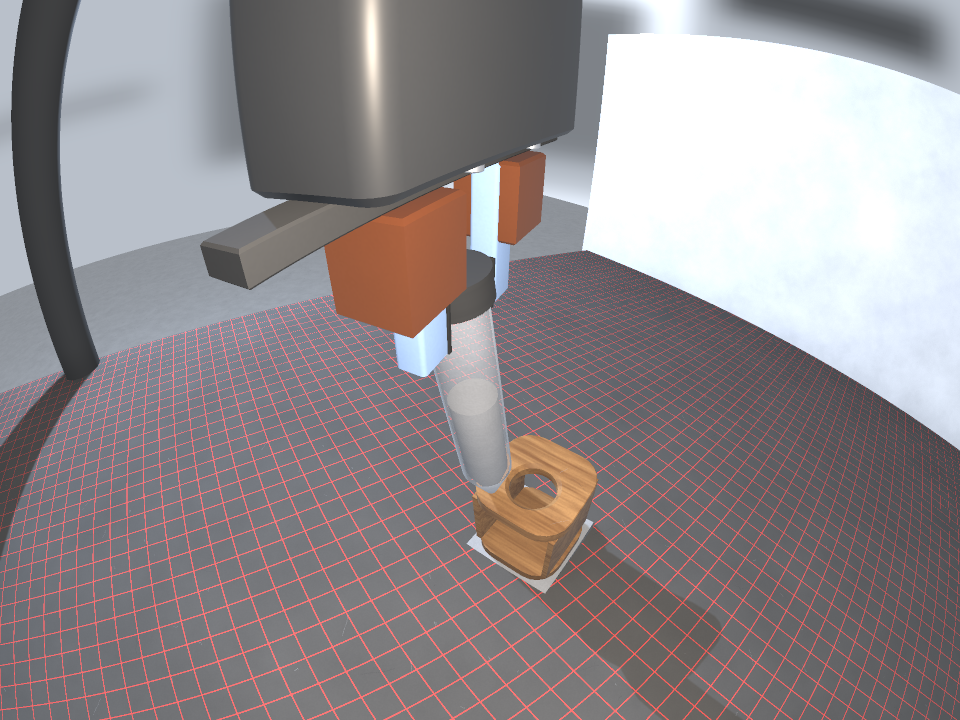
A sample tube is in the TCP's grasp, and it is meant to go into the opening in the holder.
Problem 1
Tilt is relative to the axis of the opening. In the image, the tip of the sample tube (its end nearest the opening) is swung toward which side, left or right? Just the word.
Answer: right

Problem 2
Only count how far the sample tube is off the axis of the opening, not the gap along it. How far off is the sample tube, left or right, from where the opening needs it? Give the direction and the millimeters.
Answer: 20 mm left

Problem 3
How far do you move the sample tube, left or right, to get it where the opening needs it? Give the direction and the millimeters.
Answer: 20 mm right

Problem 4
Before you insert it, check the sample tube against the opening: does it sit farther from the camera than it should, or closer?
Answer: Closer

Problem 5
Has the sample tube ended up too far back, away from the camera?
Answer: No
